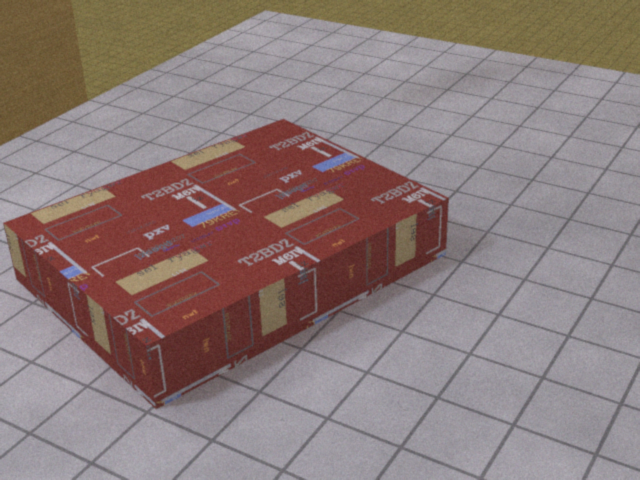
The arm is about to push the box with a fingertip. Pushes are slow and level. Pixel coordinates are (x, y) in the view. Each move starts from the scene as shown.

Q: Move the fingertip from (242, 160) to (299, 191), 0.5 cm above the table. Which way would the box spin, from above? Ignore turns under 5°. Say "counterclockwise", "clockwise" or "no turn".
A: clockwise

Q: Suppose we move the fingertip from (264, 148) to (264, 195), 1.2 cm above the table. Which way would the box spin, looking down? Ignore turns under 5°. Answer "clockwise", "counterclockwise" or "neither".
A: clockwise

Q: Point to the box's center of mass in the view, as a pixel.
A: (230, 238)
